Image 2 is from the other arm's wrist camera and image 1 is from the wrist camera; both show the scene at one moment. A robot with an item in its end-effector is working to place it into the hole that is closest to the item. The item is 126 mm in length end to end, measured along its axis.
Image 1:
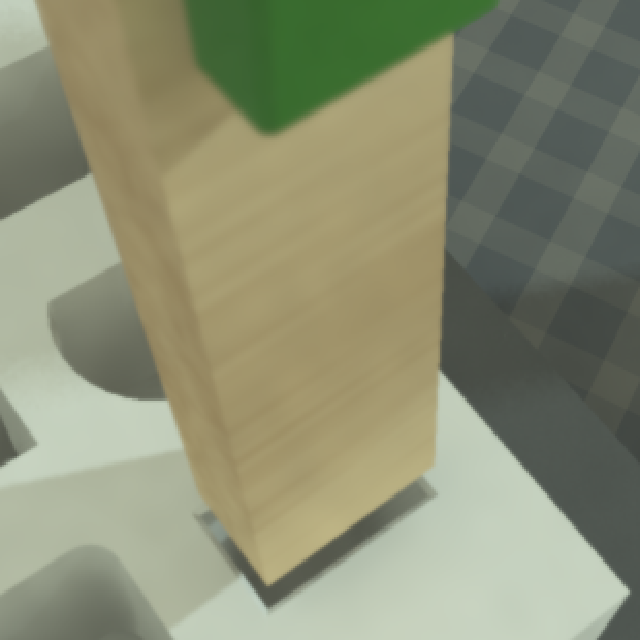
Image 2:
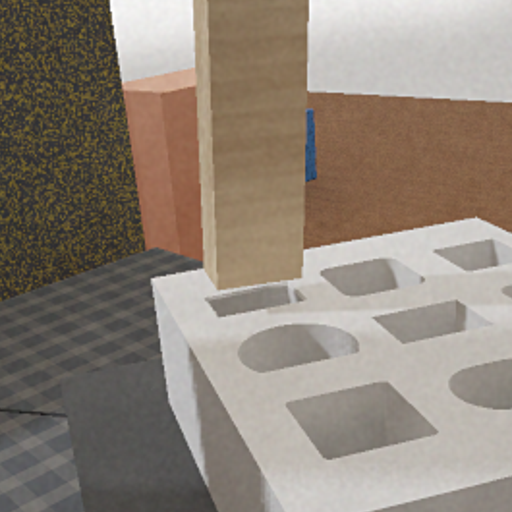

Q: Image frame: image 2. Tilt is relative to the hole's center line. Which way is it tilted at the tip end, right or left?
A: left

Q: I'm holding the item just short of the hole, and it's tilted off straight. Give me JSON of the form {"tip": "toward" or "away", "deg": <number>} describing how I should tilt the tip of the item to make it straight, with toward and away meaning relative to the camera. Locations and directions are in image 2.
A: {"tip": "toward", "deg": 2.9}

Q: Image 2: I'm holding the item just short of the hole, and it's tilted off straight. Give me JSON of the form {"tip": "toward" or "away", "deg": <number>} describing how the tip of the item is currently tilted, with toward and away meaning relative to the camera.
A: {"tip": "away", "deg": 2.9}

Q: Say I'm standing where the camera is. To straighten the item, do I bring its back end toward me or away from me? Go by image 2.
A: Away
